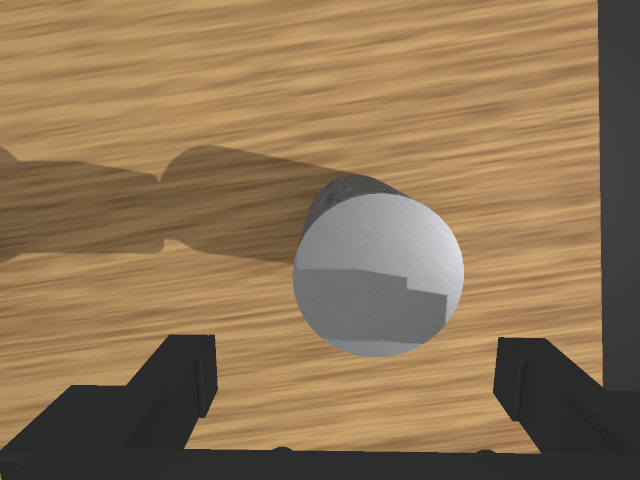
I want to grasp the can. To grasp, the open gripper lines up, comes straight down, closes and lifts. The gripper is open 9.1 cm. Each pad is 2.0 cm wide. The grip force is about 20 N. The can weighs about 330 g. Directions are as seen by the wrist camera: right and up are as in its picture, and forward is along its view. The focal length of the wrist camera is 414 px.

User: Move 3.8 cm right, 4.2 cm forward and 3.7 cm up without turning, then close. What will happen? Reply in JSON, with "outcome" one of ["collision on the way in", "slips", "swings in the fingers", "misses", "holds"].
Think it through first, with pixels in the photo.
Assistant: Open fingertips: [329, 246] and [543, 248]
Their height above the table: 10.2 cm
Way in: a finger hits the can at [328, 271].
Answer: {"outcome": "collision on the way in"}

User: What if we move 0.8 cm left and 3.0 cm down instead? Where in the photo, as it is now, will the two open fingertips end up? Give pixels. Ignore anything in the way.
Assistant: [193, 454] and [471, 458]

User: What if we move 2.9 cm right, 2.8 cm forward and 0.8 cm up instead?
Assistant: [308, 322] and [539, 324]
